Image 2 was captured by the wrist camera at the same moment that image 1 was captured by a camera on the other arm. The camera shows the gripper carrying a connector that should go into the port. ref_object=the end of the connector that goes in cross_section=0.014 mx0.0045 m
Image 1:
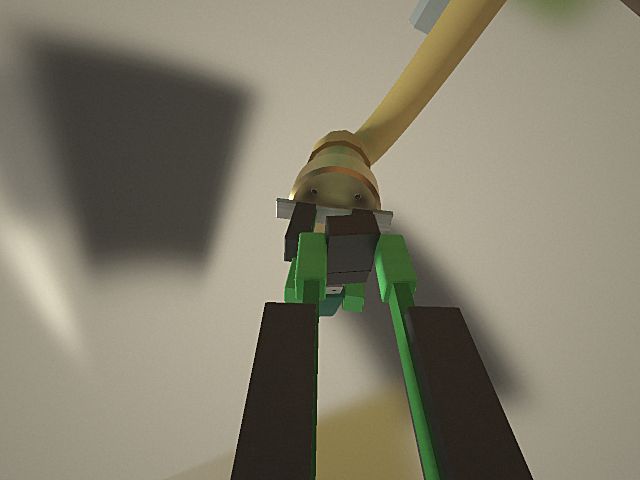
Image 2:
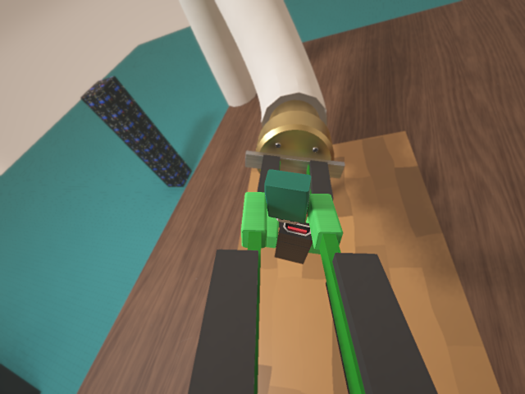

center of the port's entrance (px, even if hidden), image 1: (343, 274)
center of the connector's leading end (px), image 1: (329, 283)
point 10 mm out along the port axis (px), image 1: (341, 285)
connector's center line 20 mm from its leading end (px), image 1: (323, 297)
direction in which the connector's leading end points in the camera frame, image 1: [0.13, -0.52, -0.84]
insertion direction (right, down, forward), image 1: [0.03, -0.64, -0.76]
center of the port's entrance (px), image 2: (297, 228)
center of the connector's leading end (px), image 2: (287, 219)
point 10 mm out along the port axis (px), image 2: (300, 219)
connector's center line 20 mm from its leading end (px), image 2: (287, 203)
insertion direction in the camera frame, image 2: [-0.02, 0.59, 0.80]
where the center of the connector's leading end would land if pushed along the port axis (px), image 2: (286, 225)
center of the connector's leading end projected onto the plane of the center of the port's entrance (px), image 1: (330, 275)

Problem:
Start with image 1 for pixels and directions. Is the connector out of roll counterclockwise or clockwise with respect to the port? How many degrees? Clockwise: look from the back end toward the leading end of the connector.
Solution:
0 degrees

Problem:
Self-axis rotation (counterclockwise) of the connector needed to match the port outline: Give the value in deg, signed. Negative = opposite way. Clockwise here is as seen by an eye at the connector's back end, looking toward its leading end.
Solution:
0

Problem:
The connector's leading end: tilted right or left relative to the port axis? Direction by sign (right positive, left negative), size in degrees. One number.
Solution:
+7

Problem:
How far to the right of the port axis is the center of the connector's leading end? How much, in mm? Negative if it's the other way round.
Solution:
-6

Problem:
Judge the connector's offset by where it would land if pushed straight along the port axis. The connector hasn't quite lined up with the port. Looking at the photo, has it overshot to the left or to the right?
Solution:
It has overshot to the left.

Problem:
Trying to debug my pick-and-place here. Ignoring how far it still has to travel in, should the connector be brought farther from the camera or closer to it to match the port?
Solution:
Farther

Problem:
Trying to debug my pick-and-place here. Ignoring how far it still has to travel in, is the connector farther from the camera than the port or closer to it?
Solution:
Closer

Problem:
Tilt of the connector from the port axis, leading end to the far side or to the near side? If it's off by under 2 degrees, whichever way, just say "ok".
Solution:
near side

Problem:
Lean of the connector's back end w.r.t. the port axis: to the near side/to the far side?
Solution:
far side

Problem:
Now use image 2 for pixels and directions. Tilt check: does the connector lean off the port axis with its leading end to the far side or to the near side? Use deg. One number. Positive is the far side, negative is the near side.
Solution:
+9

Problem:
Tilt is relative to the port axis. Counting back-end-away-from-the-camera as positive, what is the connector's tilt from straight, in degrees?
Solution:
-9 degrees
